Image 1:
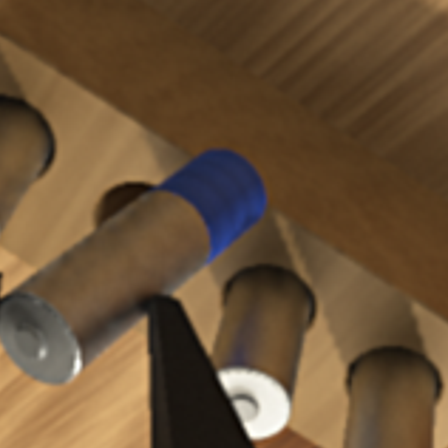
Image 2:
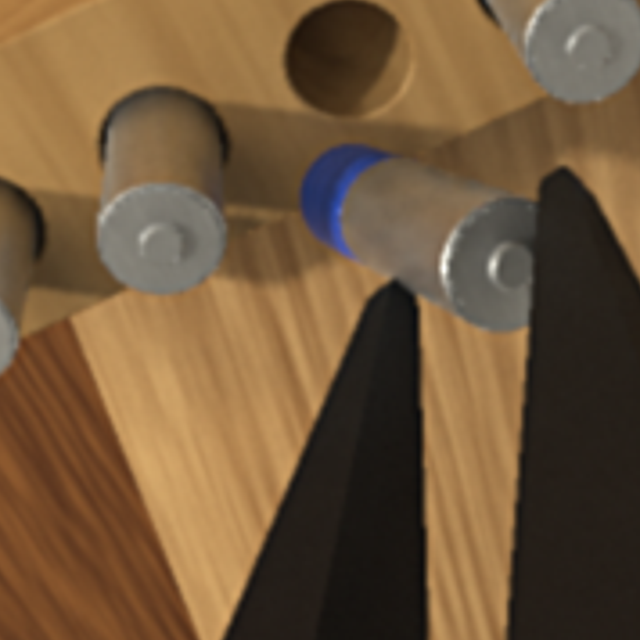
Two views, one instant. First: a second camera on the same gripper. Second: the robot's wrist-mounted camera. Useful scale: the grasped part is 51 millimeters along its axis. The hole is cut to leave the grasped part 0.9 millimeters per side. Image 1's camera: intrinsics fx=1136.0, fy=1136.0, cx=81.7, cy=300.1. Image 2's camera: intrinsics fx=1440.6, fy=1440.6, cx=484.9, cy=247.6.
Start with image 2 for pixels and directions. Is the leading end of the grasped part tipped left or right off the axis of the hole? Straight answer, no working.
left
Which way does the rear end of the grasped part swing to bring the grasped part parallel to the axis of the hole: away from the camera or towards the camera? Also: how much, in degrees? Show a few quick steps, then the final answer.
Leading end at [350, 196]
50 mm back along its center line: [509, 265]
If it were straight, that would be at [401, 404]
The difference has a component of 88.8 px towards the camera
At about 8.24 px/mm, that's 88.8 / 8.24 = 10.8 mm
Its rear end leans asin(10.8 / 50) = 12° that way, so its leading end points away from the camera
Answer: away, 12°
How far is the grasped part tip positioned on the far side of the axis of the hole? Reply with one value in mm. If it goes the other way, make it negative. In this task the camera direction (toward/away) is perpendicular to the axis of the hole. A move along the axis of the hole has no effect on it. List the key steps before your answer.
Image 2: leading end at [350, 196], hole at [349, 60]
Image 1: leading end at [227, 188], hole at [140, 224]
Let g be the gap along the axis, d the offset away from image 2's camera, and s the offset to the right in image 2
s ≈ -4.4 mm
In image 2 it looks 17.2 mm out along the axis: 0.36 g + 0.93 d + 0.03 s = 17.2
In image 1 it looks -10.8 mm out along the axis: 0.57 g - 0.77 d - 0.3 s = -10.8
Solving: g = 2.6 mm, d = 17.6 mm
Answer: 17.6
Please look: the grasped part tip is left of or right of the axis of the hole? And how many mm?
left, 4.4 mm
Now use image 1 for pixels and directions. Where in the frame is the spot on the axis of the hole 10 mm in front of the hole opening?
[126, 255]
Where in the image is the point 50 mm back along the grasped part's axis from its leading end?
[34, 340]
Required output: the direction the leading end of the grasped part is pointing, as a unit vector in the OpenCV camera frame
[0.59, -0.46, 0.66]
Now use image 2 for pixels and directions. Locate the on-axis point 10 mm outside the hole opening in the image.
[357, 88]
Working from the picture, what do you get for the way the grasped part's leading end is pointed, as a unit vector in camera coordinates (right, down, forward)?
[-0.41, -0.17, 0.90]
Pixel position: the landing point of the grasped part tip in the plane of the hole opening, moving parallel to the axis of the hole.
[348, 188]
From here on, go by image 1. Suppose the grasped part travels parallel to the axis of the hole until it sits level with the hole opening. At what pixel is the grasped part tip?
[230, 181]
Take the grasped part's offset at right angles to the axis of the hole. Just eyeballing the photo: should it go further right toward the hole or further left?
It should go further left.
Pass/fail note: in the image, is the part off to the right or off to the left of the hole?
Off to the right
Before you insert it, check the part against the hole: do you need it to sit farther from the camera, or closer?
Farther
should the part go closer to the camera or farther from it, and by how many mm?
farther from the camera, 14.2 mm
